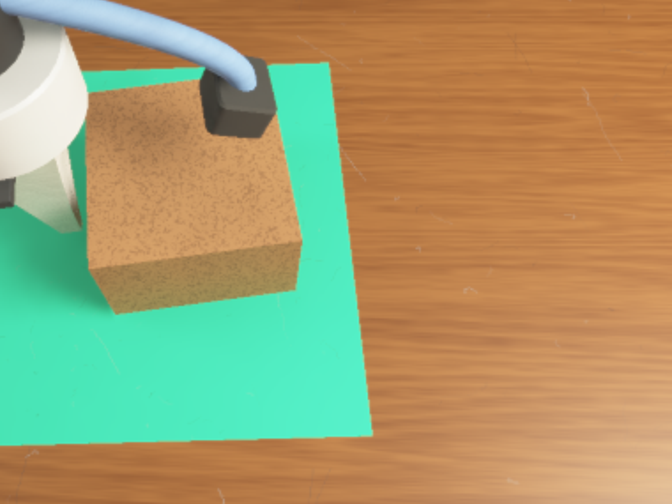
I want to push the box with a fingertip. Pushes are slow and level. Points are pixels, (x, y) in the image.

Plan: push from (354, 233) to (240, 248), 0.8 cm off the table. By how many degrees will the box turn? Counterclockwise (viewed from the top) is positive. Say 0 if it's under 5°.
-10
